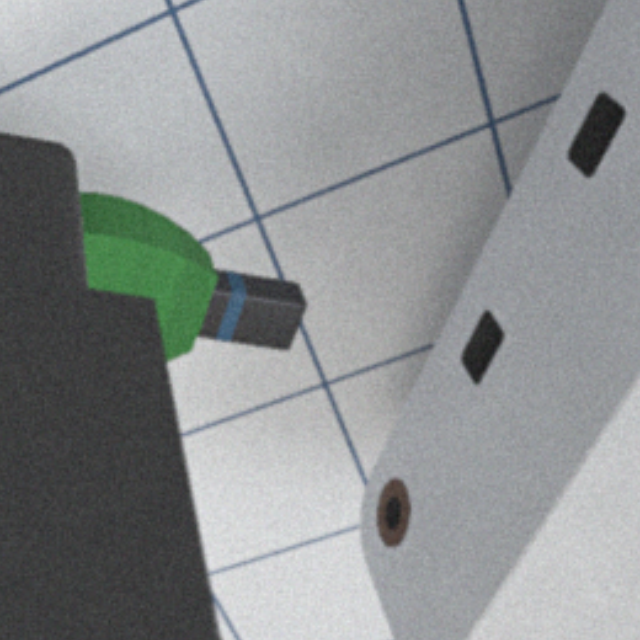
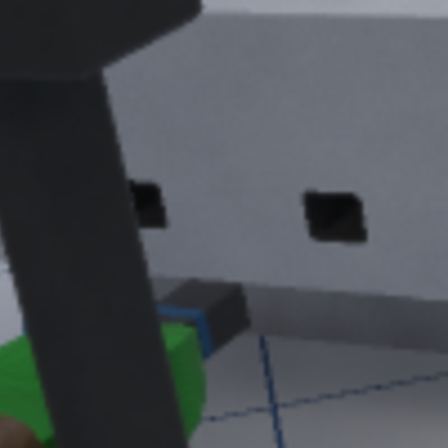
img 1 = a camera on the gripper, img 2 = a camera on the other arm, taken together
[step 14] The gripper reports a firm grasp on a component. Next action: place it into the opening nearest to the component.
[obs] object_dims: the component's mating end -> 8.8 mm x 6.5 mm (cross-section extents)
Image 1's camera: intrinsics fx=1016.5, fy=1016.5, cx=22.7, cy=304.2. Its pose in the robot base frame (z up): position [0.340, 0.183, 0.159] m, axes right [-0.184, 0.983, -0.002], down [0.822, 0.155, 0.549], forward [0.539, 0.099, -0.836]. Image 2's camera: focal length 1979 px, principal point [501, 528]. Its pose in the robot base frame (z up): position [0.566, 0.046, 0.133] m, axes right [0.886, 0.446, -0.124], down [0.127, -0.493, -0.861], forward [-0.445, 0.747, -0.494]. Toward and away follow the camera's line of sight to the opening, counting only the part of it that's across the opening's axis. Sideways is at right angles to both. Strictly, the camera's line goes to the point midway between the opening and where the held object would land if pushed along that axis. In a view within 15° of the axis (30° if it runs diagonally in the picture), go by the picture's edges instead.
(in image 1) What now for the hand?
It's lined up and straight, so push it straight in.
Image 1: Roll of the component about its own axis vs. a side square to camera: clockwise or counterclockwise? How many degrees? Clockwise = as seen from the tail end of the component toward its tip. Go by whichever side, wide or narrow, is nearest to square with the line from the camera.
clockwise, 31 degrees
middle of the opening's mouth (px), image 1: [481, 347]
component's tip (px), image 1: [293, 316]
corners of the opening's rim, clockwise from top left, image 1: [486, 305], [506, 334], [477, 389], [458, 358]
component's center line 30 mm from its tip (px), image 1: [93, 284]
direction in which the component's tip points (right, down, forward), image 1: [0.98, 0.15, 0.10]
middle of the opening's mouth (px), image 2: [334, 217]
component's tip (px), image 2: [220, 302]
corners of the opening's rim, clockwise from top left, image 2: [300, 190], [360, 194], [369, 245], [309, 240]
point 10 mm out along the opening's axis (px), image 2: [297, 244]
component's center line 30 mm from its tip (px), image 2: [81, 404]
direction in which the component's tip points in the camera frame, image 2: [0.45, -0.49, 0.75]
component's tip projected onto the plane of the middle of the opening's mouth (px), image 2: [334, 217]
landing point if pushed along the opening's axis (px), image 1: [481, 347]
